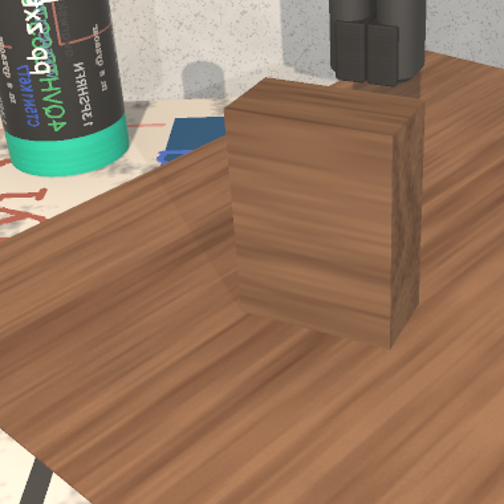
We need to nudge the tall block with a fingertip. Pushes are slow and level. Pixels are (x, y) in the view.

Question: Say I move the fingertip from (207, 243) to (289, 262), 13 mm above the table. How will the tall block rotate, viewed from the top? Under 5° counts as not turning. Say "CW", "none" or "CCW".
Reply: none
